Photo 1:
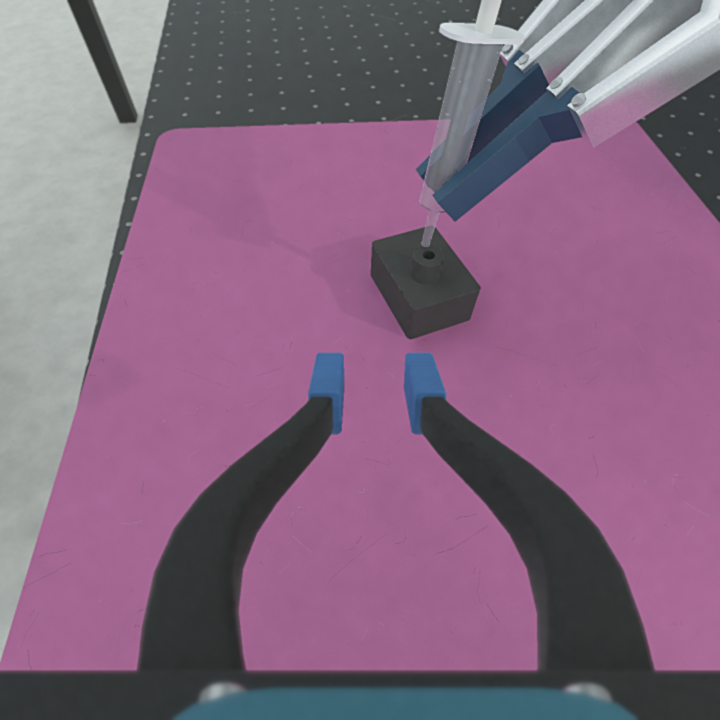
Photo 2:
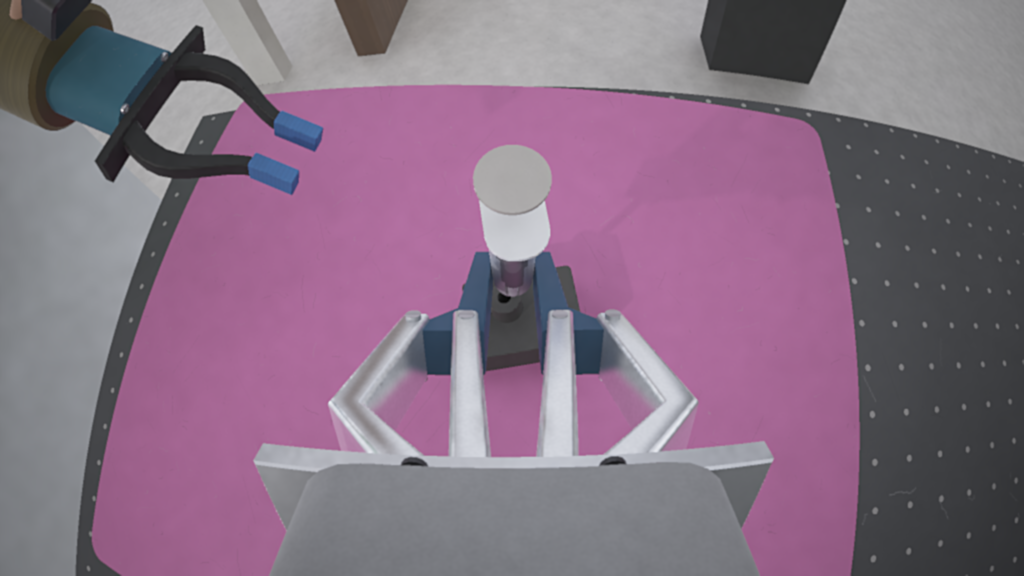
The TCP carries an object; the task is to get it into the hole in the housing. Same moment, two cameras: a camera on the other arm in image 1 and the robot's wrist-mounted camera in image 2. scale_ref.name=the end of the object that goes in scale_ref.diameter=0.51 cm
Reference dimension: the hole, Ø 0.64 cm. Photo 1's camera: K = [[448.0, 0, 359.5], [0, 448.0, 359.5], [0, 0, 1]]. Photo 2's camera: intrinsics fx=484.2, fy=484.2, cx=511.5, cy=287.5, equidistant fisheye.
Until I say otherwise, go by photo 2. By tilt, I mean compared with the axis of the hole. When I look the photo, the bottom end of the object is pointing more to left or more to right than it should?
left

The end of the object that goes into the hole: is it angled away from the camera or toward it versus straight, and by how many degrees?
Away from the camera, 8.6°

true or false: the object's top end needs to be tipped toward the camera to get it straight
false

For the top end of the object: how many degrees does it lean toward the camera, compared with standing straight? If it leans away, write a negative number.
+8.6°

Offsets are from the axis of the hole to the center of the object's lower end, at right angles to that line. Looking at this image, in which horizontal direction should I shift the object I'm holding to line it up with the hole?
To the left.
